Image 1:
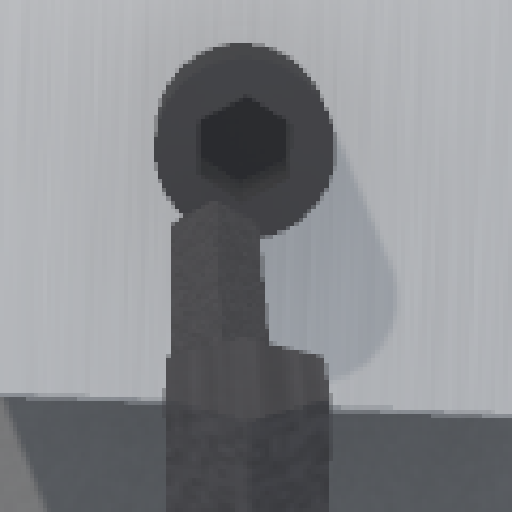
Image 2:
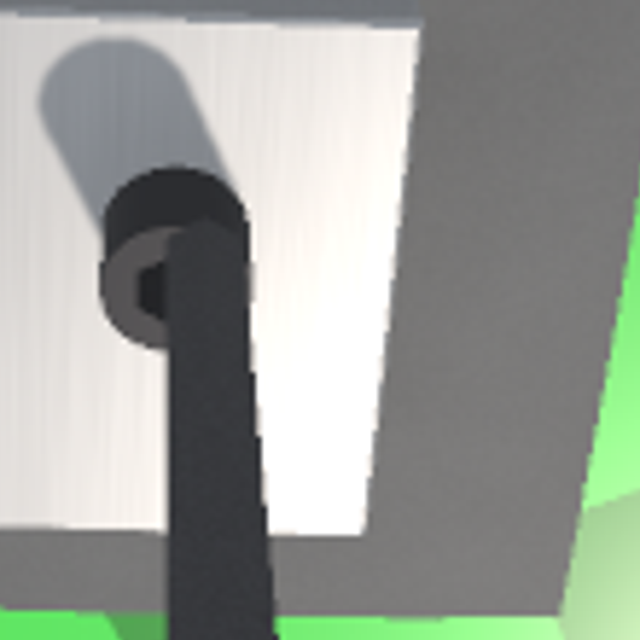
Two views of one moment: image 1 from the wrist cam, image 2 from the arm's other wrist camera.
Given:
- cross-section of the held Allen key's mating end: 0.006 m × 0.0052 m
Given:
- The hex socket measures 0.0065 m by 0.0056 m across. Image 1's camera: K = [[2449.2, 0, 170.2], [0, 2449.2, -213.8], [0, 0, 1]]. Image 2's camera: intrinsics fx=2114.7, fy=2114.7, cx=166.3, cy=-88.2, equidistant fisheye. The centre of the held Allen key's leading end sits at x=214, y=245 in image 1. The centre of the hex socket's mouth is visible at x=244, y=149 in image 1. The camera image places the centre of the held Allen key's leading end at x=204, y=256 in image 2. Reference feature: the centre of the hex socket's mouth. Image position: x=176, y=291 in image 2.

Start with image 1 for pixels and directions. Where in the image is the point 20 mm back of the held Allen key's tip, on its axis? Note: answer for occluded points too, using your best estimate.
x=220, y=400
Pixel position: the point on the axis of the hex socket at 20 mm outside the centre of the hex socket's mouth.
x=253, y=209
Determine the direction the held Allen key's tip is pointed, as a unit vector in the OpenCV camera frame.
[0.00, -0.21, 0.98]
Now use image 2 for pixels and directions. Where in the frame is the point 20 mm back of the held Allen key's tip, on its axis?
x=209, y=378
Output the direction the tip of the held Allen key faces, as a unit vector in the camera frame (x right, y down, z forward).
[0.00, -0.21, 0.98]
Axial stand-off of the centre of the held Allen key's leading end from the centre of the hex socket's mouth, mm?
3.3 mm
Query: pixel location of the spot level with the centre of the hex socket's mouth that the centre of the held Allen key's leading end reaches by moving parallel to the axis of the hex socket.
x=203, y=230
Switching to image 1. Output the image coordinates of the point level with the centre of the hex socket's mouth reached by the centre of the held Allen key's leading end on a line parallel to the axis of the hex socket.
x=213, y=234
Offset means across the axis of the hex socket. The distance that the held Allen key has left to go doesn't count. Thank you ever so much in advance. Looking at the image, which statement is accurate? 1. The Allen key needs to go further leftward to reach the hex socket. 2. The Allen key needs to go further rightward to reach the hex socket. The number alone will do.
2
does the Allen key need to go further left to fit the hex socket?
no
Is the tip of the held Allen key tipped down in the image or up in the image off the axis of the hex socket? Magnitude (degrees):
12° up
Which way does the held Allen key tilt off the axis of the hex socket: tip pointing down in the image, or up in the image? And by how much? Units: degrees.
12° up
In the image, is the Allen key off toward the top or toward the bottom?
Bottom
